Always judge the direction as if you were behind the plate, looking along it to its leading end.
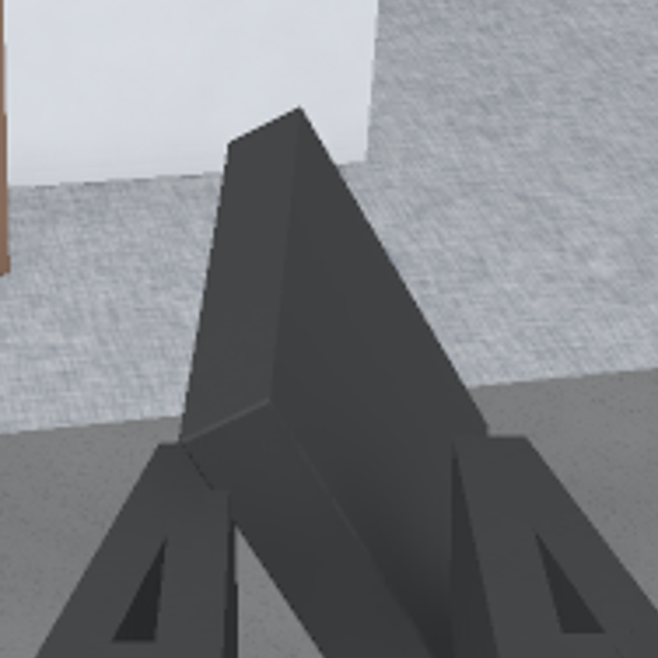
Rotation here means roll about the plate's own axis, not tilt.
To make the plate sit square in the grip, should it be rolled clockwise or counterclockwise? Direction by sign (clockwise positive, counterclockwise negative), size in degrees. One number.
28
